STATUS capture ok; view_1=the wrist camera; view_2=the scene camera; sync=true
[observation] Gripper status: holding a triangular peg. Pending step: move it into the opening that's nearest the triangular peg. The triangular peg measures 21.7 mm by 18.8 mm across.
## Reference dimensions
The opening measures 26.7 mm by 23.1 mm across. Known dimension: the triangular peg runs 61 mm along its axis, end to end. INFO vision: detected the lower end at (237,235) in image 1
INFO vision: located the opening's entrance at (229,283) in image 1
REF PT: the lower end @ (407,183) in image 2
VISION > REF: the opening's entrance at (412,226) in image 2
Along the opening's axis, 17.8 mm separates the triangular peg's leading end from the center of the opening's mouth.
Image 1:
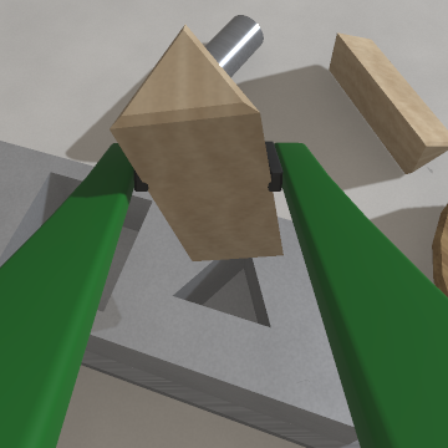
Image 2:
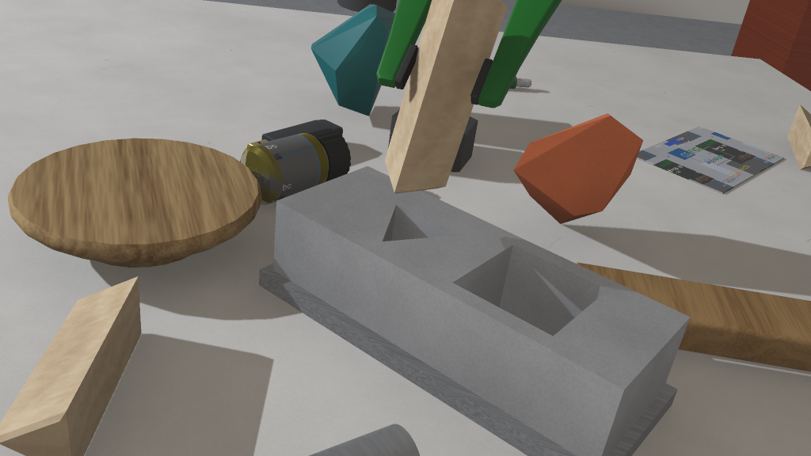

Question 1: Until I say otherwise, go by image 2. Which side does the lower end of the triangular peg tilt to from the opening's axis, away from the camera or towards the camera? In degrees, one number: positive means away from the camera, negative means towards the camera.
-1.0
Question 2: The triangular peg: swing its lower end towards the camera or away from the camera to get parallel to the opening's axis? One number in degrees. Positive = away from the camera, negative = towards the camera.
1.0
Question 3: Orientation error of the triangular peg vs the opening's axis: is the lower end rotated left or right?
Left
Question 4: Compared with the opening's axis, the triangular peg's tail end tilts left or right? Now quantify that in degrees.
8.8 deg right
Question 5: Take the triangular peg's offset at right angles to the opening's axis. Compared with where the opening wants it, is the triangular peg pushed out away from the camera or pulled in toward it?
Pulled in
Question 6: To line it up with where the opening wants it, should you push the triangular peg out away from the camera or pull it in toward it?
Push out
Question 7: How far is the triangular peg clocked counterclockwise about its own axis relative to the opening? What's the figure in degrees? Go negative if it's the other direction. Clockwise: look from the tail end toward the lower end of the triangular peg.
18.4
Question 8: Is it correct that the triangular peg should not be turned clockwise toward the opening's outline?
No
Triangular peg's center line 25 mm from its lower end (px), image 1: (221,190)
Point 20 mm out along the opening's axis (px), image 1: (229,253)
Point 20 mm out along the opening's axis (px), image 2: (420,171)
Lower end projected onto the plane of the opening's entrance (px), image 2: (400,231)
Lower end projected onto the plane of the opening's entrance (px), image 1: (236,263)
